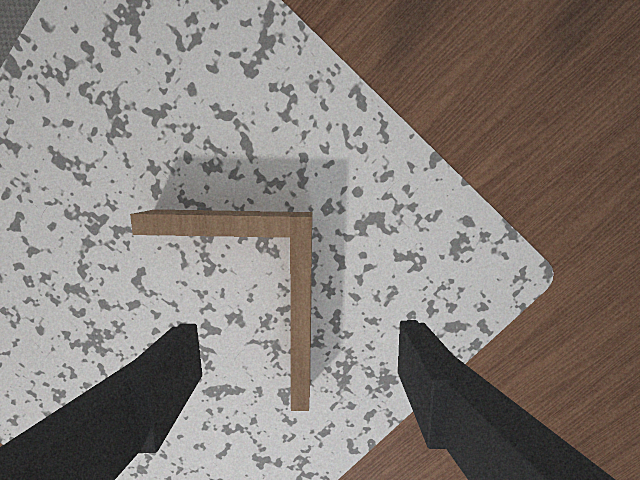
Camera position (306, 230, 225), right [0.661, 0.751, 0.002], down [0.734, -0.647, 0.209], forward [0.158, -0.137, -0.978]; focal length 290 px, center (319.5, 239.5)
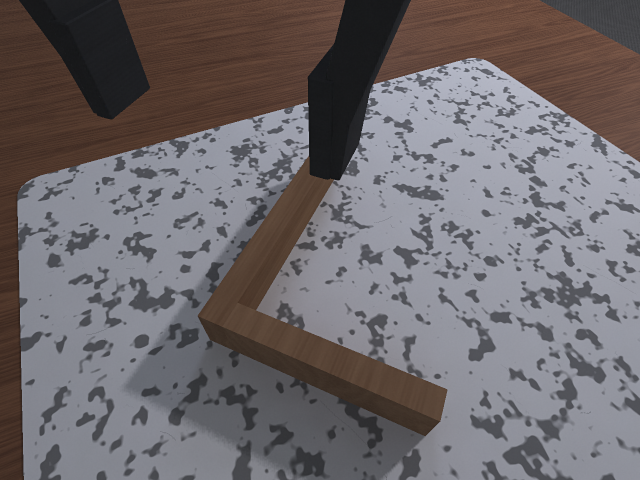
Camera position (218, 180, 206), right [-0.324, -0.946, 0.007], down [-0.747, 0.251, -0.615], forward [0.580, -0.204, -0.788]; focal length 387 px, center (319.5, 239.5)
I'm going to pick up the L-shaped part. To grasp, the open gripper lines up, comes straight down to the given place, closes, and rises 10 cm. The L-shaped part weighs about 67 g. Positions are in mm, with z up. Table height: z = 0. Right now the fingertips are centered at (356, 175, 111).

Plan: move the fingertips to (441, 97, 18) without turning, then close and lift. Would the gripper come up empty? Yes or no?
No

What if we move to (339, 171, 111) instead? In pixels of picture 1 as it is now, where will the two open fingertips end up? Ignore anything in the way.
(165, 328) and (367, 325)

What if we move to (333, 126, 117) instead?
(77, 389) and (279, 386)

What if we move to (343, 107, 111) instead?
(79, 418) and (266, 416)
